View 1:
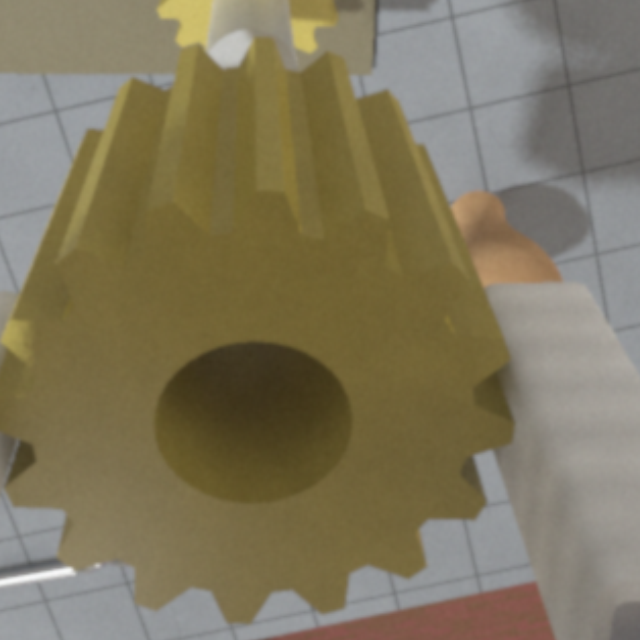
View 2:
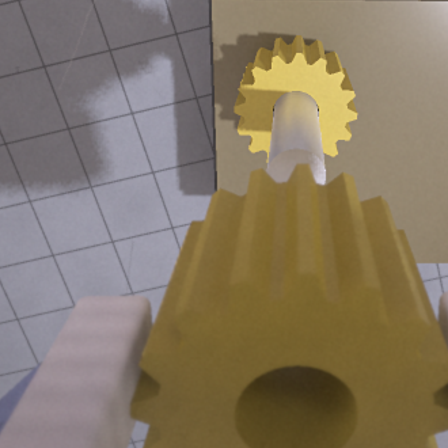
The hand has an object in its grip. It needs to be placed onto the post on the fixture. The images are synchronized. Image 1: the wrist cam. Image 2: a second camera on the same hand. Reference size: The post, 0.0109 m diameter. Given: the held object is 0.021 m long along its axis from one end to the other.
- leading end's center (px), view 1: (252,206)
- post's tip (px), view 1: (250,73)
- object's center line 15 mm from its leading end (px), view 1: (253,345)
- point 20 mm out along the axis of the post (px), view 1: (251,168)
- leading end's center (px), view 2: (295,268)
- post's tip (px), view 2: (296,176)
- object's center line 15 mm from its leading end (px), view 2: (296,362)
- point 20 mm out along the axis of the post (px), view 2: (296,242)
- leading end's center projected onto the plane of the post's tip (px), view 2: (295,176)
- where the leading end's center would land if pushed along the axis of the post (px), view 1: (251,73)
